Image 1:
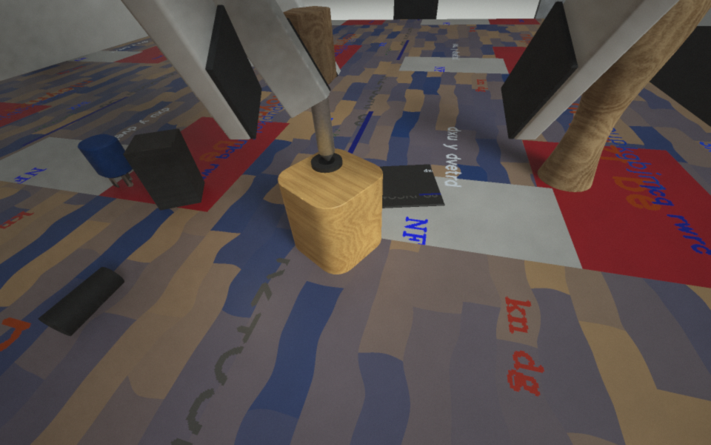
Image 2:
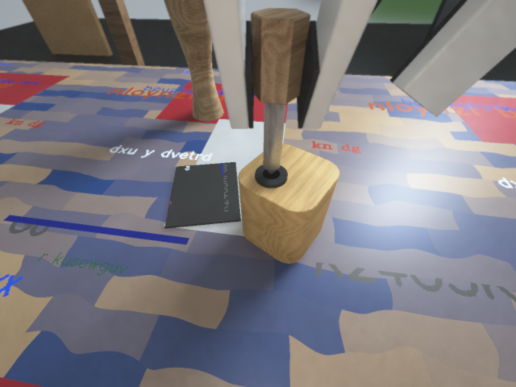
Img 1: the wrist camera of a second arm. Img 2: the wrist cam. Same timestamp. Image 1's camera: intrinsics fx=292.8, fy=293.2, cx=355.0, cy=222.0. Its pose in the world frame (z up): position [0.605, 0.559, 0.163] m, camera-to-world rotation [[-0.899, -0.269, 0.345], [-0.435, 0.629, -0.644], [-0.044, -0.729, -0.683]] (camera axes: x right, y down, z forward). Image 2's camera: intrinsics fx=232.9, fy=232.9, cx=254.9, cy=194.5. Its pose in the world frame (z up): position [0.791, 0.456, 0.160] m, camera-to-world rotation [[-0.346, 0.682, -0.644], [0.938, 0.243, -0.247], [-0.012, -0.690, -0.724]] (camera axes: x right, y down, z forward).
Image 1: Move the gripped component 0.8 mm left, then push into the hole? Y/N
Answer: Yes. It's already straight, so go ahead.
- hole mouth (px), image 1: (326, 160)
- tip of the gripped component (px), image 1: (327, 160)
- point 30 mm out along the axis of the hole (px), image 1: (320, 111)
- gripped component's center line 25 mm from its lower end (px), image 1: (322, 120)
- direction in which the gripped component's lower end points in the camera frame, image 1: [0.06, 0.73, 0.68]
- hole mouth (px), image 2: (271, 173)
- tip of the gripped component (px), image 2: (271, 172)
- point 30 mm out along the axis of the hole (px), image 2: (273, 126)
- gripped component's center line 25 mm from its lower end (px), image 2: (273, 135)
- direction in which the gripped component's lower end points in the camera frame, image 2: [0.01, 0.68, 0.74]
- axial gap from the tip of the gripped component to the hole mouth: 0.2 mm
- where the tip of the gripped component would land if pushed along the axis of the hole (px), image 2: (271, 172)
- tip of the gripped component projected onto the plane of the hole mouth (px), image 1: (327, 160)
